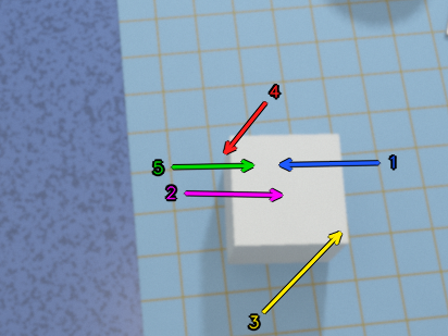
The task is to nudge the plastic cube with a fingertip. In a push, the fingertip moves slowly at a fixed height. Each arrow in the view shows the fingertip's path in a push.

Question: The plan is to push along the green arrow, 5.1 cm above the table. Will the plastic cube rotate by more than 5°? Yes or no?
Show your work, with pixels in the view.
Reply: The push goes from (173, 167) to (251, 165).
In the view, it goes mostly right.
The center of mass is at (281, 201). Projected to the push's height, it's at (285, 193).
The push's line passes above the center of mass.
Pushing right, above the center of mass, turns it clockwise.
Answer: Yes
